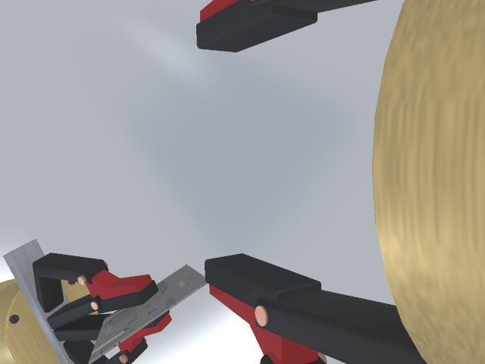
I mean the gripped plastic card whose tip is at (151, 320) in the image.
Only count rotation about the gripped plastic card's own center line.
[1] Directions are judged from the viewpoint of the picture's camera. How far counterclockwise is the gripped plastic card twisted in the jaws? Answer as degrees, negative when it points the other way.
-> 6

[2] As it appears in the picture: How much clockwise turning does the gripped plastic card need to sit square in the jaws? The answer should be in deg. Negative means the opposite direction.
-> 6
